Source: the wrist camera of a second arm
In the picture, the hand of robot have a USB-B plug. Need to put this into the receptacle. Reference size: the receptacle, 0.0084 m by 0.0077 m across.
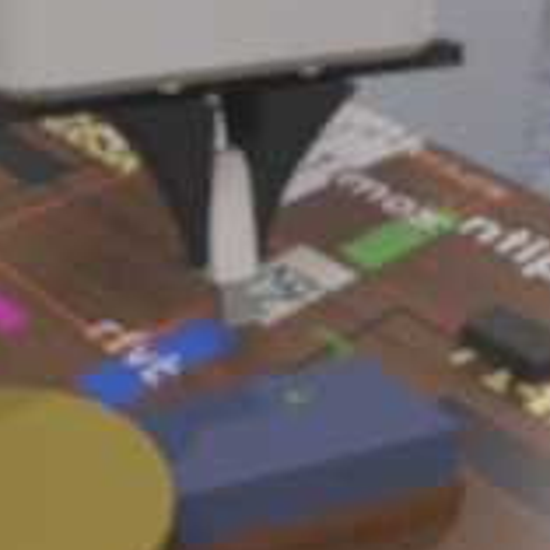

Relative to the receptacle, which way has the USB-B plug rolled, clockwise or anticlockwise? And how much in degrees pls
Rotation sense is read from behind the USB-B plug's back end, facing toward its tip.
Unclear from this view: probably between 6° clockwise and 45° anticlockwise. A closer look or another angle would help.
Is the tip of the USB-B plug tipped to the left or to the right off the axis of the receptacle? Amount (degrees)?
Right, 3°
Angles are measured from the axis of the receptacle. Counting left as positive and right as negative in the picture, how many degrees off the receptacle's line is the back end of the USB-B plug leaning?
3°
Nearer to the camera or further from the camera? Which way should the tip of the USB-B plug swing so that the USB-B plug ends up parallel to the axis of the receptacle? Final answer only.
Further
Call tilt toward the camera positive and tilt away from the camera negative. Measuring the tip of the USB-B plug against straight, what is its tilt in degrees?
+6°
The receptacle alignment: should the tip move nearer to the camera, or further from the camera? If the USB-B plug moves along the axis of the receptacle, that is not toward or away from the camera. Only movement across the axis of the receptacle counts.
Nearer
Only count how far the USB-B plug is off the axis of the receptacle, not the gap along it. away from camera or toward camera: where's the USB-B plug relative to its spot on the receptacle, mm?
away from camera, 23.5 mm
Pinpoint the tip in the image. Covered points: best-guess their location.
[234, 323]
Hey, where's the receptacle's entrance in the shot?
[293, 395]
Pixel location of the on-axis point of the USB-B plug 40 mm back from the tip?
[218, 164]
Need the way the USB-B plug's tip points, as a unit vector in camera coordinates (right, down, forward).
[0.11, 0.97, 0.21]
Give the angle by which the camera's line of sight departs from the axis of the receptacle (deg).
65°
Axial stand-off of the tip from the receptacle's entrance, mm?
9.4 mm
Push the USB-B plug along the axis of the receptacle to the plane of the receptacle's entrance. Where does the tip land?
[236, 357]
